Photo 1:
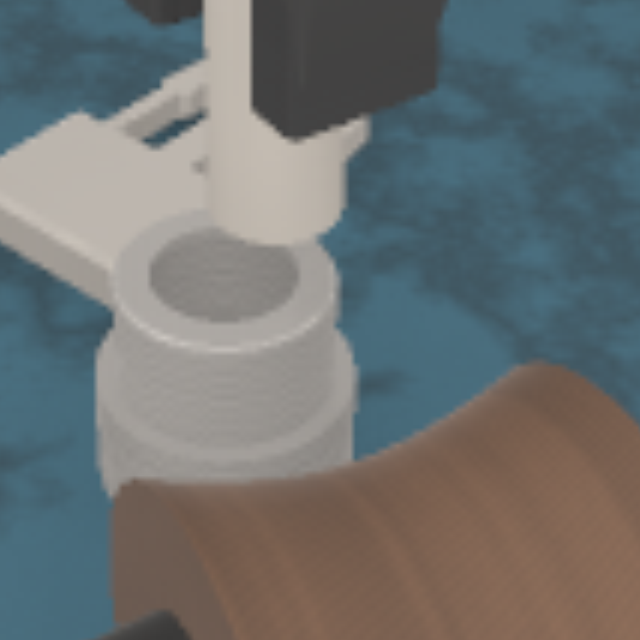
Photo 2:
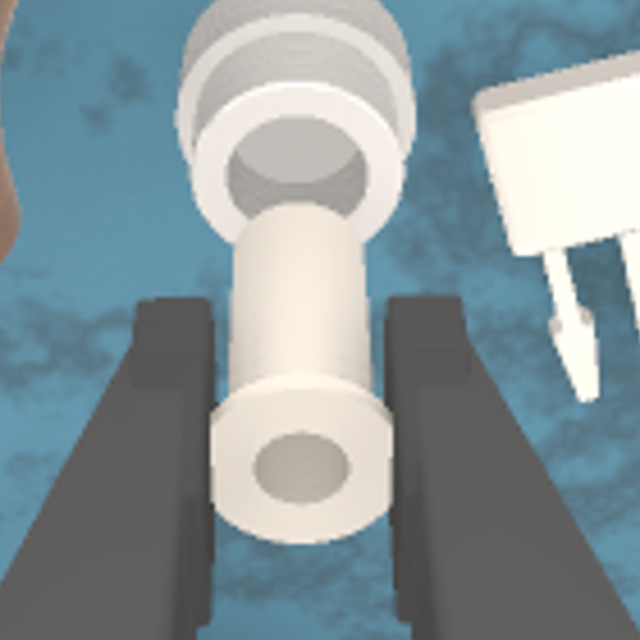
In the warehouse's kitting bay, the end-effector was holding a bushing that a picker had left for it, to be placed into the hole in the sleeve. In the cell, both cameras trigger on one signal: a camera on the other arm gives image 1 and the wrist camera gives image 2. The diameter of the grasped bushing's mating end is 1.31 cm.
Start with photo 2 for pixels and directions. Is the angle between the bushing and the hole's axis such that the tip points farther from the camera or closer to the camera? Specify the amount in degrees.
0°
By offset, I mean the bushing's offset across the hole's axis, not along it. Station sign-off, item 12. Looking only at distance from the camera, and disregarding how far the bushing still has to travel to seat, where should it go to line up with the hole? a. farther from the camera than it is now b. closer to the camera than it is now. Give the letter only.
b
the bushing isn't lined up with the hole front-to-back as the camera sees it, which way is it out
back, away from the camera
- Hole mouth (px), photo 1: [224, 273]
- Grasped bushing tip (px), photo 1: [274, 202]
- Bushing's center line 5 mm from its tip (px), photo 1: [275, 159]
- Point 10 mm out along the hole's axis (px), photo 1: [223, 187]
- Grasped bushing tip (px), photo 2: [298, 257]
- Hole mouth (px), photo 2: [297, 177]
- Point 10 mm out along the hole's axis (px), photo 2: [297, 231]
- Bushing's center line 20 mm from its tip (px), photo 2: [300, 381]
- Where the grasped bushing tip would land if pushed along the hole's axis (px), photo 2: [298, 225]
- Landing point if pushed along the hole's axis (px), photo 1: [274, 252]
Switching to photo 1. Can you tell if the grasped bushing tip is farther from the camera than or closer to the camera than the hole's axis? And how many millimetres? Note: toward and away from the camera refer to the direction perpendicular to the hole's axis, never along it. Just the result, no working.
3.2 mm farther
